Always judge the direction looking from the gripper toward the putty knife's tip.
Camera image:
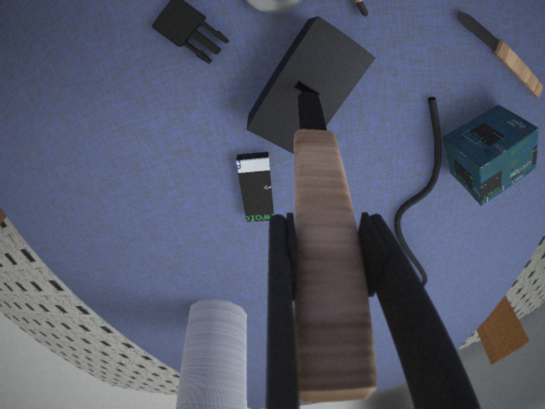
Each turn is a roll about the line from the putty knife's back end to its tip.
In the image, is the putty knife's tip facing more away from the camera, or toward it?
away
